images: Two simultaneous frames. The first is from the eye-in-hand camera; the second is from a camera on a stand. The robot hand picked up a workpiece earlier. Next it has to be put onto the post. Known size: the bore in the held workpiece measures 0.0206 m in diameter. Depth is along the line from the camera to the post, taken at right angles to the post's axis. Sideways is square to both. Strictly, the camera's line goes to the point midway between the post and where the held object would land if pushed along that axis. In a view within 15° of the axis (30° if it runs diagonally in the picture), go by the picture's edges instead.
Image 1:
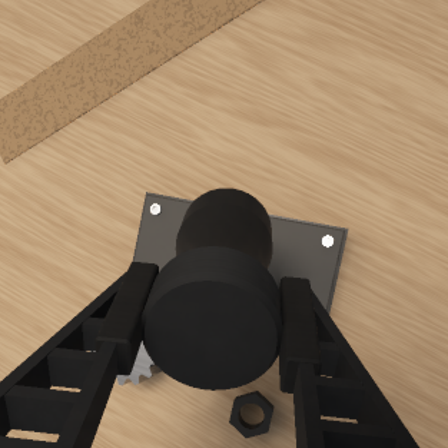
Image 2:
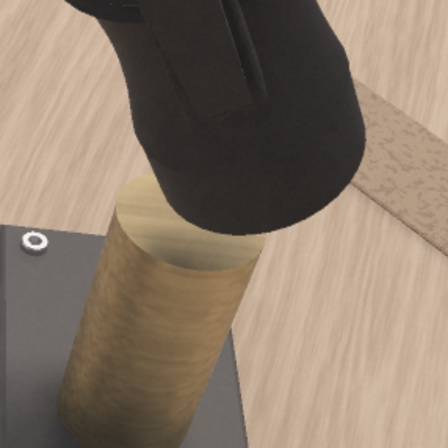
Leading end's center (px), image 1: [226, 231]
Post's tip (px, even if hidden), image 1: [219, 249]
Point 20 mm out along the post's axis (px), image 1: [208, 242]
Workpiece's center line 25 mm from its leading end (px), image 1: [220, 272]
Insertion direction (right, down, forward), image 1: [0.18, -0.03, 0.98]
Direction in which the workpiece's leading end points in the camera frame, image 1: [0.10, -0.54, 0.84]
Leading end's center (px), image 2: [259, 153]
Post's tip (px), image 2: [191, 218]
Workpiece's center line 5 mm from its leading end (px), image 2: [250, 129]
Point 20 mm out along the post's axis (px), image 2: [232, 100]
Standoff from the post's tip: 0.015 m
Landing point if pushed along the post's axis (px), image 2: [226, 239]
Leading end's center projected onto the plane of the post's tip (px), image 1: [233, 237]

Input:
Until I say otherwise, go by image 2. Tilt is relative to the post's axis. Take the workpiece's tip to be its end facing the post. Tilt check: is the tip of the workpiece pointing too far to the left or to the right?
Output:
right

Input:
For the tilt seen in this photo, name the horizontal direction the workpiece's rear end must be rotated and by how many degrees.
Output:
Right, 24.5°

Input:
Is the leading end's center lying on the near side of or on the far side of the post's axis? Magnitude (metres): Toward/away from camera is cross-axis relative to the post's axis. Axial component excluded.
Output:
0.002 m to the near side

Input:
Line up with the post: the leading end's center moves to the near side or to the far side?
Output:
Far side

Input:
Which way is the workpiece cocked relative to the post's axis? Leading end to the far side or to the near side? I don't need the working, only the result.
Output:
Far side

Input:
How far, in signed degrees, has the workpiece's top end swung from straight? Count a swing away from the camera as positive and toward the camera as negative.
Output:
-19.8°
